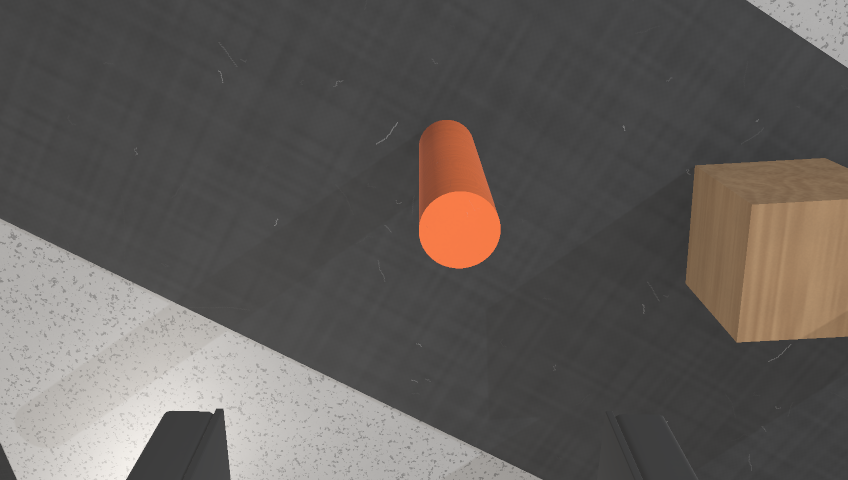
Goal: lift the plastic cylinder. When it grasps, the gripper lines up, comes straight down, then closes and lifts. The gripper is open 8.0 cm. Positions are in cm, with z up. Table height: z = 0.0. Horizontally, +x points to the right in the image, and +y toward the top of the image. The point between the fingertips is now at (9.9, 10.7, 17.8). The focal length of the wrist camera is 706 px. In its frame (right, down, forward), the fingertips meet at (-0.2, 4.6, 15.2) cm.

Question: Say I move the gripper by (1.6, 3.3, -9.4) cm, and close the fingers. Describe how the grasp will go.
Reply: It's held firmly, and lifts cleanly.

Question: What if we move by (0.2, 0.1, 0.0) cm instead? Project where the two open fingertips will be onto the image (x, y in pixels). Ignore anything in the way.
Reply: (238, 447) and (610, 449)
